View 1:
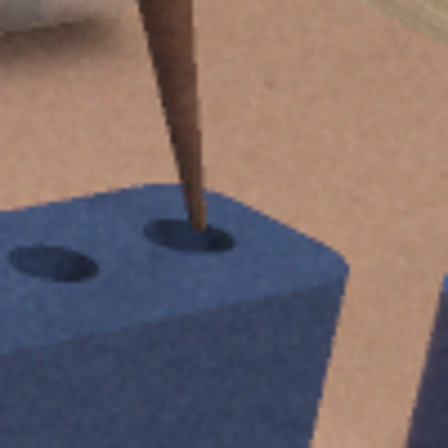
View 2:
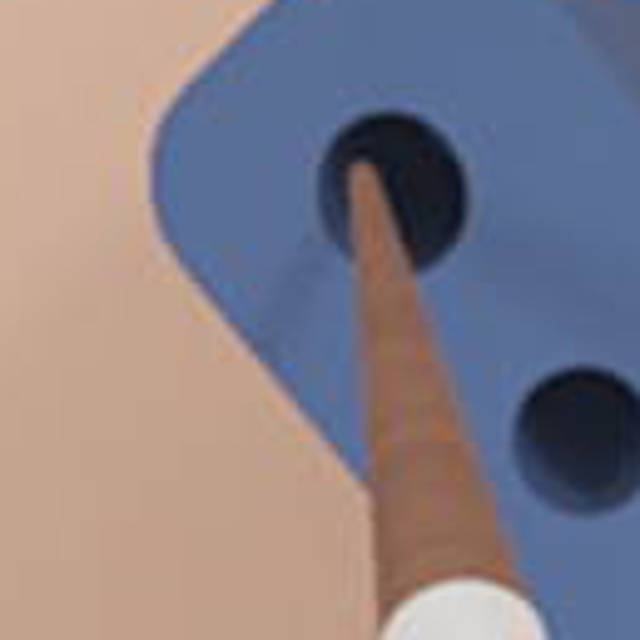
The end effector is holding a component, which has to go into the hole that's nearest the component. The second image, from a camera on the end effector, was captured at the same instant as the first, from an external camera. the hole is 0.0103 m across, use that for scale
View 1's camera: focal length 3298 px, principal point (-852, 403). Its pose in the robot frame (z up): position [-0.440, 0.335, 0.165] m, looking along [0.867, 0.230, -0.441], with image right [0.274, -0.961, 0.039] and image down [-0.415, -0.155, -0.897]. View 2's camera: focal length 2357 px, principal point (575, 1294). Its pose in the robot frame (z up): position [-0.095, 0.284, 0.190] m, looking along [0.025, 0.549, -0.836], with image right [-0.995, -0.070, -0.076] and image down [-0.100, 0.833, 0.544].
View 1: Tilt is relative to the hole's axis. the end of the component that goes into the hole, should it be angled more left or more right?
left
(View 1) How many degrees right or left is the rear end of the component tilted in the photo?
15° left.
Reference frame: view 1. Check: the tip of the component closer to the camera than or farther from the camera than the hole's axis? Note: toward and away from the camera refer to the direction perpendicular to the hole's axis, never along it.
Farther
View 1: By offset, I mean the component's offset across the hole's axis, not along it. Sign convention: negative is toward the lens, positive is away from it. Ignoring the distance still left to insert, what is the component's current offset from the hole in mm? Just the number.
2.0
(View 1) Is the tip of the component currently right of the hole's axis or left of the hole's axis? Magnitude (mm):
Right, 0.9 mm
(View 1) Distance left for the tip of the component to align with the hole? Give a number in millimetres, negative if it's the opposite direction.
+0.9
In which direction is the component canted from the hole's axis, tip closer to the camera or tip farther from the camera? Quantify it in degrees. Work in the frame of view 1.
Farther, 16 degrees
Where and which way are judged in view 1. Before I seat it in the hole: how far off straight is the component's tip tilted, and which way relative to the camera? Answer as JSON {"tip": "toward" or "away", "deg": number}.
{"tip": "away", "deg": 16}
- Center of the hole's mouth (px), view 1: (188, 236)
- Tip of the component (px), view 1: (199, 227)
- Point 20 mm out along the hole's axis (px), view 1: (220, 71)
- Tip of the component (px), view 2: (362, 176)
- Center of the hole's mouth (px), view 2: (392, 195)
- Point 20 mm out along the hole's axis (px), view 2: (345, 247)
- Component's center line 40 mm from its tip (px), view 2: (431, 511)
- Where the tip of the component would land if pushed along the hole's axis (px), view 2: (363, 175)
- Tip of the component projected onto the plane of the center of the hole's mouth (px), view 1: (198, 231)
